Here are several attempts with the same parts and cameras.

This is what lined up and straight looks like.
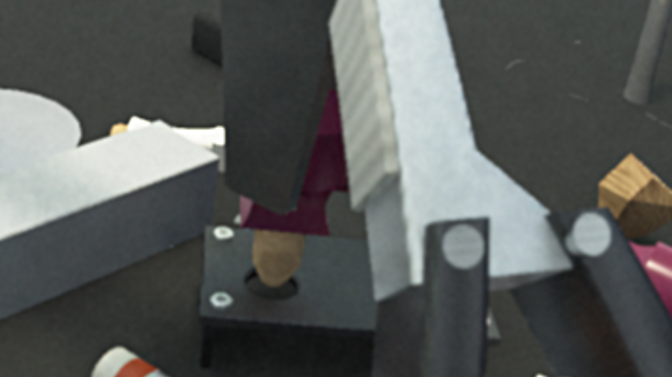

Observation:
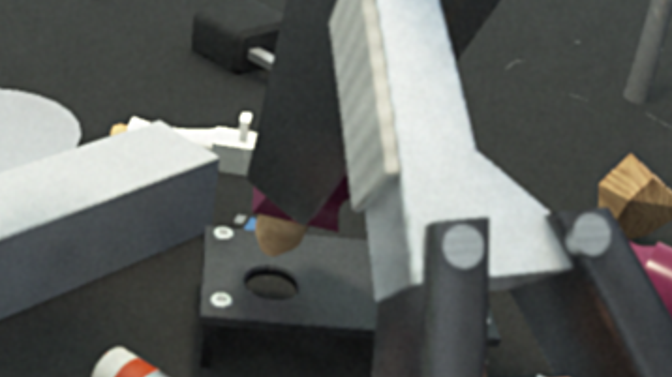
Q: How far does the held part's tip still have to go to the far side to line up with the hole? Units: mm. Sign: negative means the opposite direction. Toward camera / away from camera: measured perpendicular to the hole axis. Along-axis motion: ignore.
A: -4.3
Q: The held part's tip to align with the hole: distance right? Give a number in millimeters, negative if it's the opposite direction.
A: 2.0
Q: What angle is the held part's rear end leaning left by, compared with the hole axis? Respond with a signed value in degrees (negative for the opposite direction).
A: -11
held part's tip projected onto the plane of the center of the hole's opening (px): (266, 272)
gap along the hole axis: 8.8 mm

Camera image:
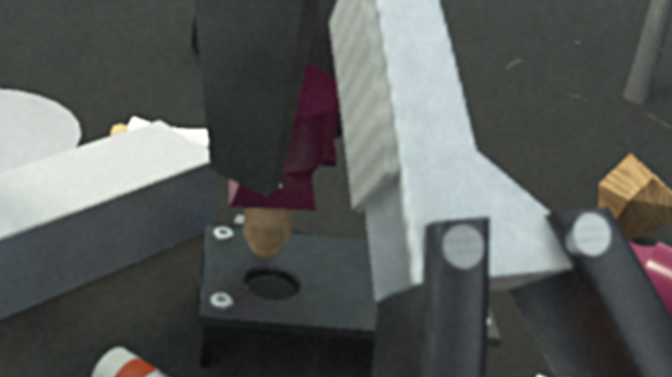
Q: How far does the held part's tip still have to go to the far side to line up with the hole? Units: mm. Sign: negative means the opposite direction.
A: -10.5
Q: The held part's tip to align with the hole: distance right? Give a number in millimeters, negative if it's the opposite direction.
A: 3.5
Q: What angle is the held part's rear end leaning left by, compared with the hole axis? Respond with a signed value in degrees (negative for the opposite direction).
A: 2
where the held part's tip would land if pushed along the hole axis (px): (263, 259)
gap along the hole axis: 3.0 mm

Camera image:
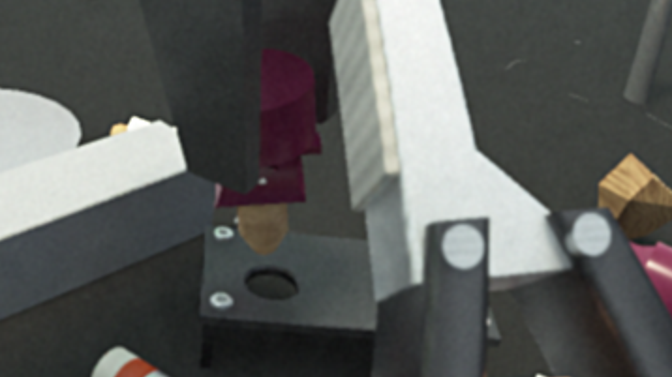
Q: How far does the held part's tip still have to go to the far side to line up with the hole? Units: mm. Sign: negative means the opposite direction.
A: -3.3
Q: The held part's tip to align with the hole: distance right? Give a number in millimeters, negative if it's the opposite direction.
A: 3.6
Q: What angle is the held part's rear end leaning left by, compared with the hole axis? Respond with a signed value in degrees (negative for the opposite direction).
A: 10
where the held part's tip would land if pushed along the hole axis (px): (260, 273)
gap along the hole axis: 9.2 mm

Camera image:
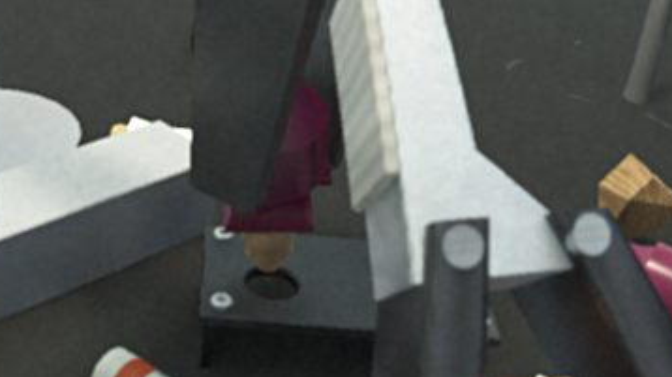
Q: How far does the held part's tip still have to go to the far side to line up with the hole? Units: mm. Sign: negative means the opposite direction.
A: -4.9
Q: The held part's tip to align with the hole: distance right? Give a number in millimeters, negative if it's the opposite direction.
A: 1.9
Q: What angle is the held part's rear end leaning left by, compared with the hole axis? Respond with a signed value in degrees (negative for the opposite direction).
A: 7
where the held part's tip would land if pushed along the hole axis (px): (267, 271)
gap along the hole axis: 2.8 mm

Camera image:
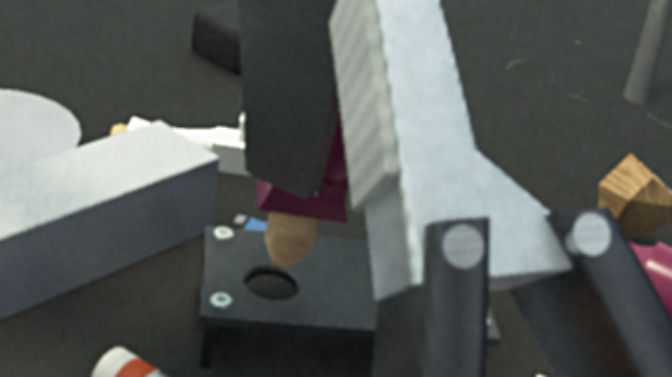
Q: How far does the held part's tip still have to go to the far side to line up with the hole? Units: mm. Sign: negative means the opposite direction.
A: 1.2
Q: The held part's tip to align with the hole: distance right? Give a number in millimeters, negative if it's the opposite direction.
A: -2.0
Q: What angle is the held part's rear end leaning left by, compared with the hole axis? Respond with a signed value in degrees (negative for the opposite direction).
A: -5
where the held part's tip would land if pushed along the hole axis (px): (278, 285)
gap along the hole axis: 8.8 mm

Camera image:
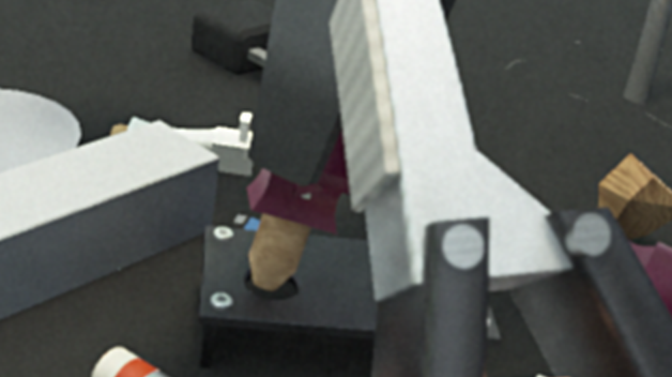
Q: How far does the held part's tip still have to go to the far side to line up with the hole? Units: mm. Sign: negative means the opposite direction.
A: 5.0
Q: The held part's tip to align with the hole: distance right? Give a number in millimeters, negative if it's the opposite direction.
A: 1.9
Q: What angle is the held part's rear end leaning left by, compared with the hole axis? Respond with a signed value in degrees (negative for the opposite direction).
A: -9
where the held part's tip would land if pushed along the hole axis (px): (263, 291)
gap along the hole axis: 2.4 mm

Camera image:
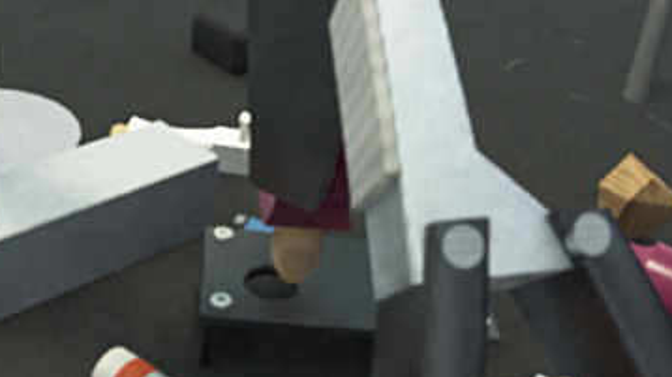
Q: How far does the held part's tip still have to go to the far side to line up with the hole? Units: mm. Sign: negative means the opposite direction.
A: 1.9
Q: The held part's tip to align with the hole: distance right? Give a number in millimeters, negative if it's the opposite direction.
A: -5.1
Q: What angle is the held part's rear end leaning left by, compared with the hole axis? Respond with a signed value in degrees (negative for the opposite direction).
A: 0
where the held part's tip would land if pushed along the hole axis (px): (289, 289)
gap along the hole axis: 4.6 mm
